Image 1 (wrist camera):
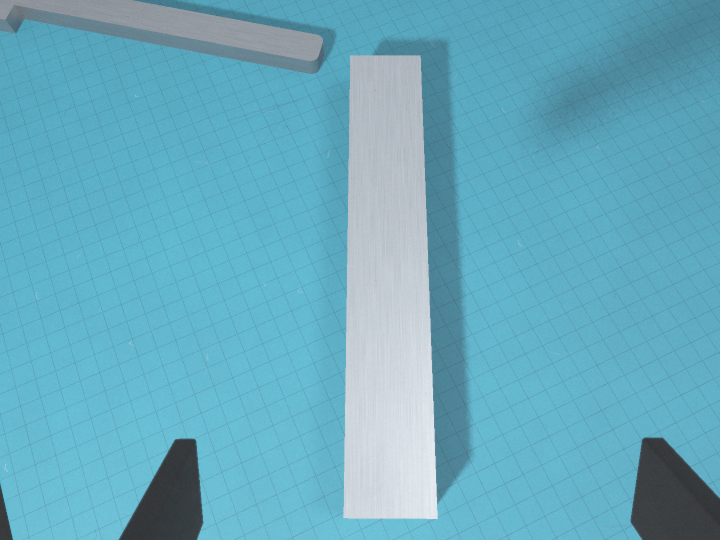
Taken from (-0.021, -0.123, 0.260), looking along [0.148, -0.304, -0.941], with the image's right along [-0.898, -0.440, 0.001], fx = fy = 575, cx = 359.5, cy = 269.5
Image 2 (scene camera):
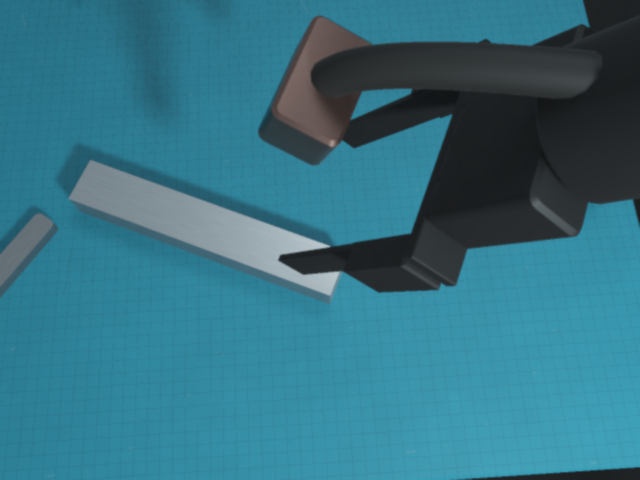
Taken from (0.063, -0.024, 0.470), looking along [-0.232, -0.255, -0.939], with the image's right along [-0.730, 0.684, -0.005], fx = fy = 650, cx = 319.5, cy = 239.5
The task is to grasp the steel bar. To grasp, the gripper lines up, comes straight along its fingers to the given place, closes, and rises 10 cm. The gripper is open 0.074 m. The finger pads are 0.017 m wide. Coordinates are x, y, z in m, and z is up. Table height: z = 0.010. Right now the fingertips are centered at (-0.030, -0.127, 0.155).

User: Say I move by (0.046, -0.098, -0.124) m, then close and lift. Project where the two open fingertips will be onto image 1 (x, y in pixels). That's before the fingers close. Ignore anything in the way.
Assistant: (301, 215) and (470, 215)

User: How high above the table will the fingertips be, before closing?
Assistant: 0.022 m

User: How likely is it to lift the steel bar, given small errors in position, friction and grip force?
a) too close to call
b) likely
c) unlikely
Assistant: a

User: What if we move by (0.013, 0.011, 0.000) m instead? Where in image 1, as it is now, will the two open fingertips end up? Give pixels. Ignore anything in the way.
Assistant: (102, 507) and (541, 505)

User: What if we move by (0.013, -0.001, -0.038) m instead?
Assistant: (200, 448) and (512, 447)
